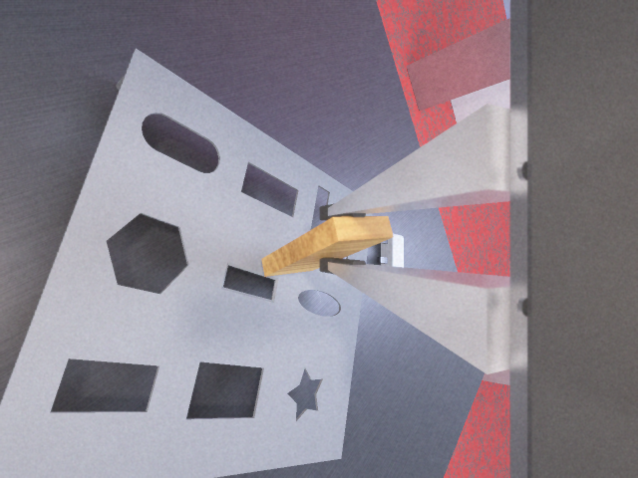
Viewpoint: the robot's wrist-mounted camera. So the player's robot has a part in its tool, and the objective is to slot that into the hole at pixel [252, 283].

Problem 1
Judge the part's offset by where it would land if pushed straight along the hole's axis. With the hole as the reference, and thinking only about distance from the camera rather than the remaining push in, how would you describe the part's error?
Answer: Further from the camera than the target
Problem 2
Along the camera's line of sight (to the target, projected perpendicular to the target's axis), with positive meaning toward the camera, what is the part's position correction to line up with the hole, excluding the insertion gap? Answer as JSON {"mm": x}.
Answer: {"mm": 21.4}
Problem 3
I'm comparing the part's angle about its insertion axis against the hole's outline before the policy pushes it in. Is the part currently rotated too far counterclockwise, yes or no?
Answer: Yes.
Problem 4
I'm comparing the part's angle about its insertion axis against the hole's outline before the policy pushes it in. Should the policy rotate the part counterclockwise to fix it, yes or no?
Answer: No.
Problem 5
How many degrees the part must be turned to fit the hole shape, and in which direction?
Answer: 19.2° clockwise
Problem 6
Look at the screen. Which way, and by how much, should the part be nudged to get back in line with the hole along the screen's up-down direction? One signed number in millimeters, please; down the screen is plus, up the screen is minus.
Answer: +11.4 mm
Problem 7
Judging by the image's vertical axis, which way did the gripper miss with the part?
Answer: Up
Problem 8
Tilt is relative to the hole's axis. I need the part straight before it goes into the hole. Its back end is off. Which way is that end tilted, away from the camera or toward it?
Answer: Toward the camera.
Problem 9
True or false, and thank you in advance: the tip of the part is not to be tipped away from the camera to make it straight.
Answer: True
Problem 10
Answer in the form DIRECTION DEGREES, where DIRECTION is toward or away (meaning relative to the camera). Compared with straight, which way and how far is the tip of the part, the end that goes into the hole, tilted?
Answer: away 12.1
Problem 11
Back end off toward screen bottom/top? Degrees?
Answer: Toward screen top, 11.6°
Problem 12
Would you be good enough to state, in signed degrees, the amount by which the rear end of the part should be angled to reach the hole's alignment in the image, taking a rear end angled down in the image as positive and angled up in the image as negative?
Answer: +11.6°
